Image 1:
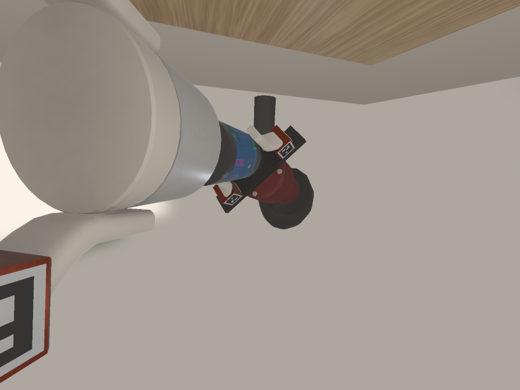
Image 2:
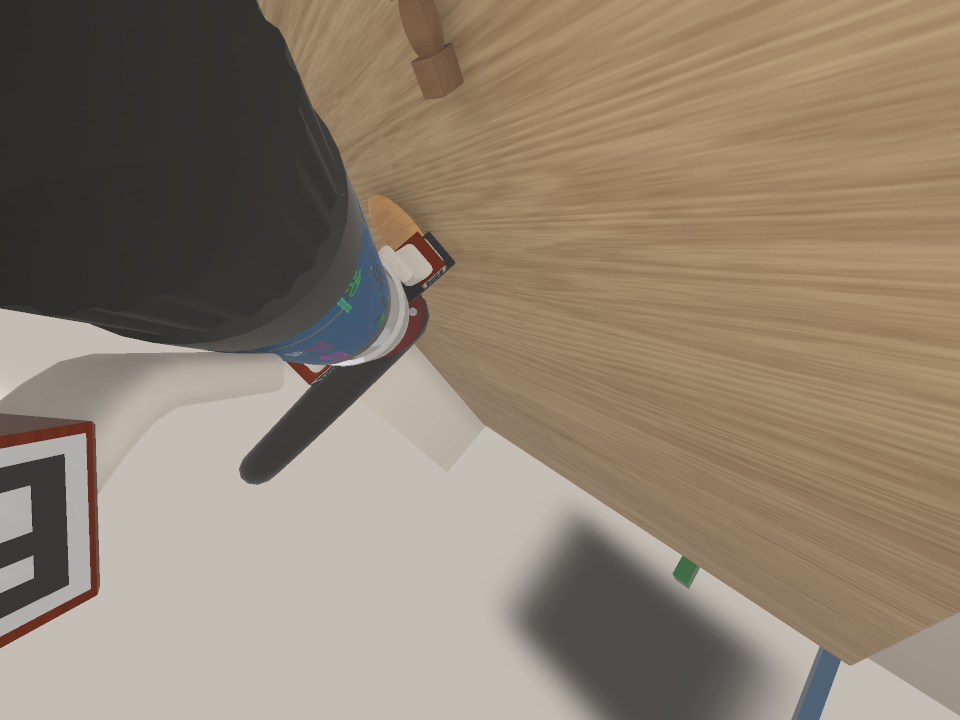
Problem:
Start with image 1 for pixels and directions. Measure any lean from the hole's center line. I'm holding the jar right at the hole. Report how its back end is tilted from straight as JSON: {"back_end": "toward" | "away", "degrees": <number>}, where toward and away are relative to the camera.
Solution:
{"back_end": "toward", "degrees": 3}

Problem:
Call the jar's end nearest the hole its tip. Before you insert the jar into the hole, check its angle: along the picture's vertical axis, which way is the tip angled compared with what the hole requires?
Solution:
Down

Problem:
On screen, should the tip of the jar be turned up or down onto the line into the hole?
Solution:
up

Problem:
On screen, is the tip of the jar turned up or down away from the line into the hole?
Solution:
down

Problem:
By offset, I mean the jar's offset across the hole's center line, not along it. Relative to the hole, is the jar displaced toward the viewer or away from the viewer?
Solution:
Away from the viewer

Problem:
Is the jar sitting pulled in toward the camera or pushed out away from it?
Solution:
Pushed out away from the camera, 3 mm.

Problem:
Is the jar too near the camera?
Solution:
No

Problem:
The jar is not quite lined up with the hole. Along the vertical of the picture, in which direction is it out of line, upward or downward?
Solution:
Downward
